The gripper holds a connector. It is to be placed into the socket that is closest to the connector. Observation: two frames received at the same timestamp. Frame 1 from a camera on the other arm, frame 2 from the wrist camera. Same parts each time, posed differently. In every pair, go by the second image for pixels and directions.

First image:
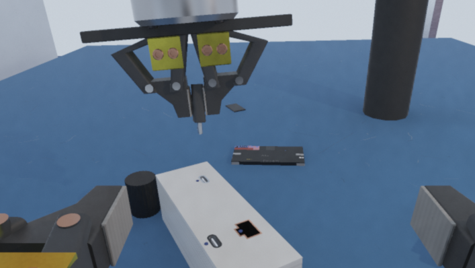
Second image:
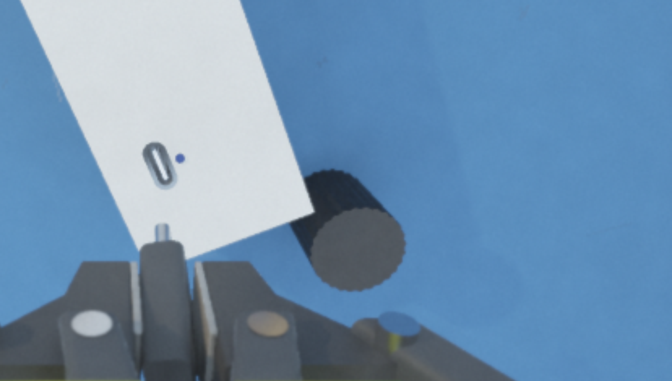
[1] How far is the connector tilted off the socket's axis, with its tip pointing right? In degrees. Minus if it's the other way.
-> 2
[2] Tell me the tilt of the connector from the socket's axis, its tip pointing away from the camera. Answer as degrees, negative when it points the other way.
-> -15
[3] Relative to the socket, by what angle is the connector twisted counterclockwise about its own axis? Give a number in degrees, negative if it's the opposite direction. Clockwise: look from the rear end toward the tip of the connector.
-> -14
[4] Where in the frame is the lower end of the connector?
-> (164, 241)
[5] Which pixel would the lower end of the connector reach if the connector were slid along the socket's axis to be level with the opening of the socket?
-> (159, 178)

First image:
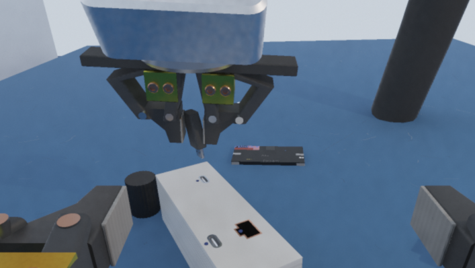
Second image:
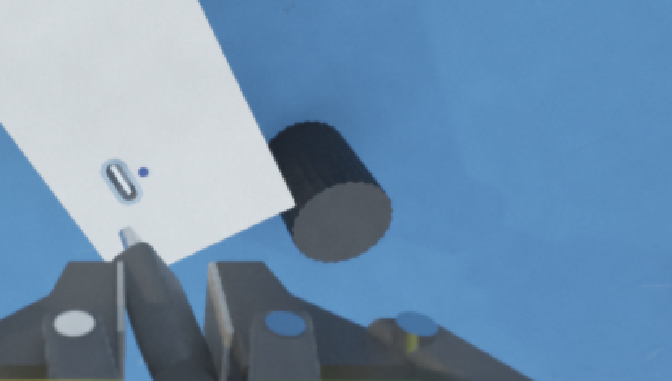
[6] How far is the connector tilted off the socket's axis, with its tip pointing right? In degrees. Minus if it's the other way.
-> -7
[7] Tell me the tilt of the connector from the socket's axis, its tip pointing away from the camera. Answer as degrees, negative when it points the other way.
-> -3
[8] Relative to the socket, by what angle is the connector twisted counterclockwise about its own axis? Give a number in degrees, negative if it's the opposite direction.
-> 2
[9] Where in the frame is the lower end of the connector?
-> (135, 242)
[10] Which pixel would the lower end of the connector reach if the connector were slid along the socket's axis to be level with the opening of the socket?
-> (126, 190)

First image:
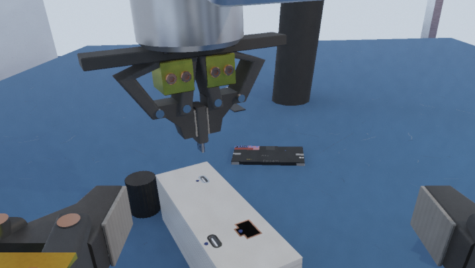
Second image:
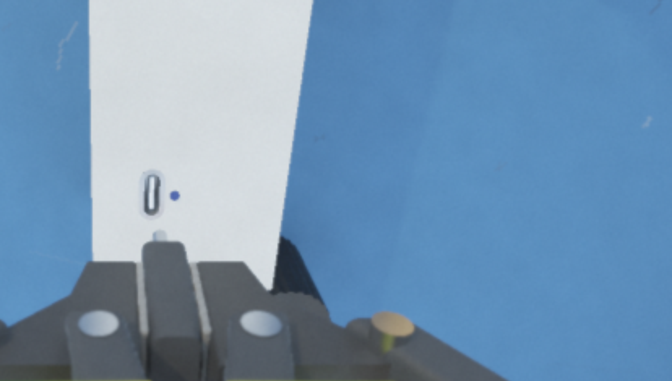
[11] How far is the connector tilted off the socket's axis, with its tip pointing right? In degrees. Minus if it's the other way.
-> 0
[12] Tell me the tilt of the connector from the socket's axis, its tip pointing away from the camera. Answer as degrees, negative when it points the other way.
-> 0
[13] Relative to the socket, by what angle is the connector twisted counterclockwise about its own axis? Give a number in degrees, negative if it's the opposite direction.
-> 0
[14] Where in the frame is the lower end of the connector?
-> (159, 251)
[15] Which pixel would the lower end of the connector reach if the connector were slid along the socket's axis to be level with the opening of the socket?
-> (151, 195)
